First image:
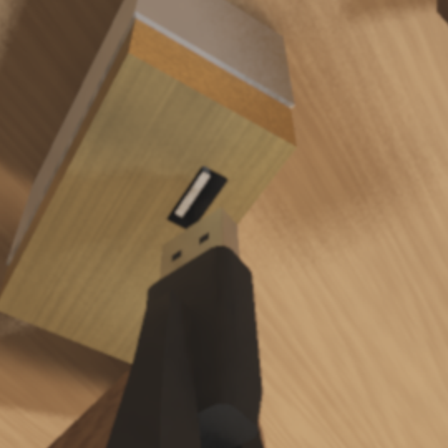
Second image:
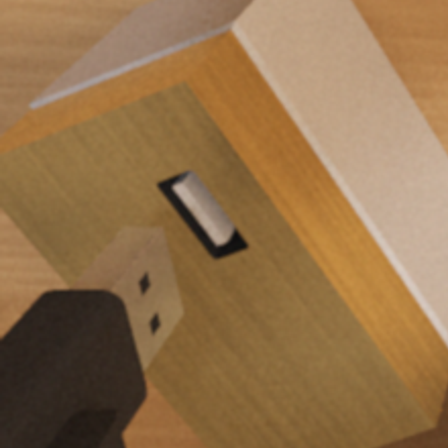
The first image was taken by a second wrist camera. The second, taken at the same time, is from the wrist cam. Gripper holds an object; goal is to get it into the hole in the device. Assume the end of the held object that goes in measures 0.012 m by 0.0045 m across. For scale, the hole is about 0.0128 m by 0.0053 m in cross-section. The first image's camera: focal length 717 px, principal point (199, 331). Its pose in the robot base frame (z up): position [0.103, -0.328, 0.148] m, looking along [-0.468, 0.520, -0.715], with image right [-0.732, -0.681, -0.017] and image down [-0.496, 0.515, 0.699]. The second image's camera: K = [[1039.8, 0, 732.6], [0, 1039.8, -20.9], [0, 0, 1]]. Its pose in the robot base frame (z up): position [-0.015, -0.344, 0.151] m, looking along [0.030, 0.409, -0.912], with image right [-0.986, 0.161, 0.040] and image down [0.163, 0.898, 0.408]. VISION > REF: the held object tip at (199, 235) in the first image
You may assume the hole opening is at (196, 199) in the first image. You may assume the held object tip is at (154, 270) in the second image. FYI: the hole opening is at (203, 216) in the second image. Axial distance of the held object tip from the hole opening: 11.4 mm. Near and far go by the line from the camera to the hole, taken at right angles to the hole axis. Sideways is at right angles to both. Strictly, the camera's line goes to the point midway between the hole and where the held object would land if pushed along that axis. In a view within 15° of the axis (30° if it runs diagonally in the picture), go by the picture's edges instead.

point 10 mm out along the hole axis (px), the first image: (195, 235)
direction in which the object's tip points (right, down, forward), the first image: [0.00, -0.67, 0.74]
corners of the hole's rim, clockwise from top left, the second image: (154, 183), (192, 168), (251, 247), (214, 261)
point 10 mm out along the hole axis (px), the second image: (166, 270)
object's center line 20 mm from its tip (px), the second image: (50, 405)
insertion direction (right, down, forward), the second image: [-0.04, -0.41, 0.91]
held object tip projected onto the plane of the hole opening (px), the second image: (198, 208)
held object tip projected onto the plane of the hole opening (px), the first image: (200, 194)

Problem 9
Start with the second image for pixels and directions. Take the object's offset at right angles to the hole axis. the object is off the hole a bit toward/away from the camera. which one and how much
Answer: toward, 0.6 mm

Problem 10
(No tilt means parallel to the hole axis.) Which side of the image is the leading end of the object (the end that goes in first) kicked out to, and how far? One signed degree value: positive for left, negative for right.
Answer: -2°

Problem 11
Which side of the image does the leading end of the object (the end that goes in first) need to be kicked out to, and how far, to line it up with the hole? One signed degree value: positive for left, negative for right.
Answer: 2°

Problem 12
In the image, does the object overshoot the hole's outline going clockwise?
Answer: Yes.

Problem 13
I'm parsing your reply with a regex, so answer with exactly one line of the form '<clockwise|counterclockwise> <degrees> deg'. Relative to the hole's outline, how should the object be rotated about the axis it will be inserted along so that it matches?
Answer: counterclockwise 22 deg

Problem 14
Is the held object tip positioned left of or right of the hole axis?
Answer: left

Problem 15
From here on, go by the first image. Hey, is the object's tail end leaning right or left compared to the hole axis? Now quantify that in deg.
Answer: right, 1 deg

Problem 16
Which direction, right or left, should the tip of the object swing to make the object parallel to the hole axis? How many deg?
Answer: right, 1 deg
